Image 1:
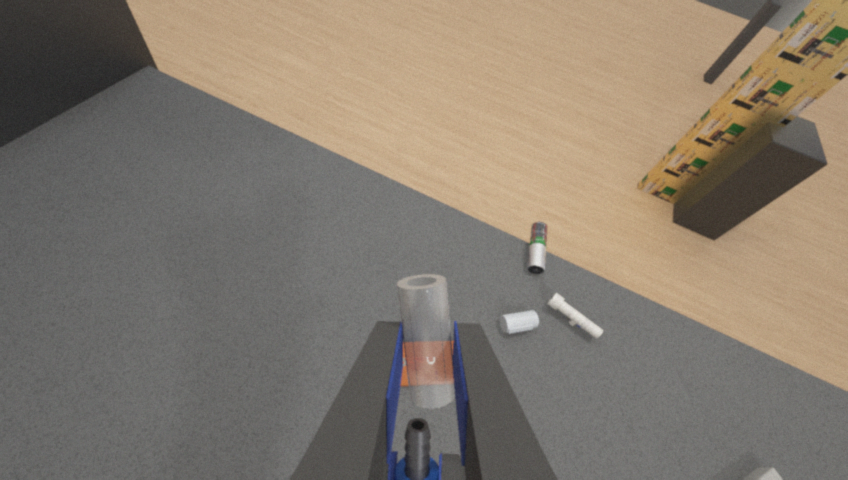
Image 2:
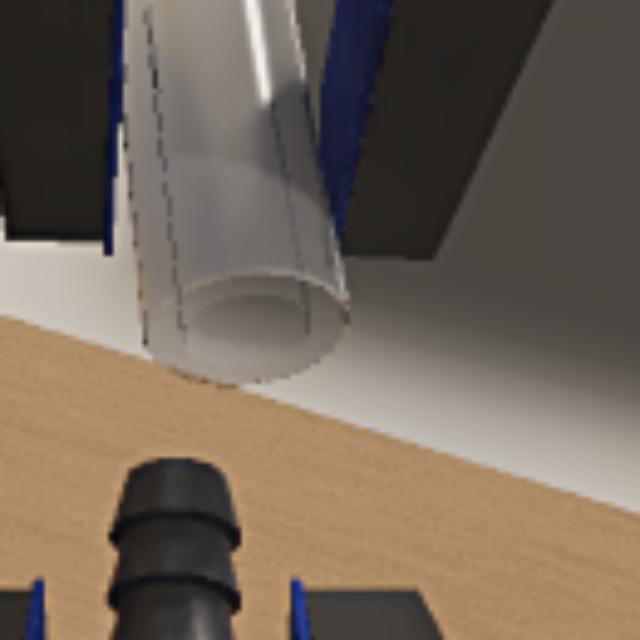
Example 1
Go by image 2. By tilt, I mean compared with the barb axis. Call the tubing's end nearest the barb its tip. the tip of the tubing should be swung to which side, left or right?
left

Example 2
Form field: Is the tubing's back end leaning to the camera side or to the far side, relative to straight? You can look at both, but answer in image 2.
The back end leans 2° to the far side.

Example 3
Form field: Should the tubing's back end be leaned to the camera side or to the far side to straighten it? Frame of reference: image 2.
The back end should be leaned 2° to the camera side.

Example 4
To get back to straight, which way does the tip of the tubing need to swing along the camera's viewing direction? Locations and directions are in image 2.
Away from the camera

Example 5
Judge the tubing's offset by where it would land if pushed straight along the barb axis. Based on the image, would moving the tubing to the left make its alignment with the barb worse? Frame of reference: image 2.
No

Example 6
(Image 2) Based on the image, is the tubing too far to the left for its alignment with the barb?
No

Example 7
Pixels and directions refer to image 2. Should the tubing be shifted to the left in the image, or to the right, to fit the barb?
It should be shifted to the left.
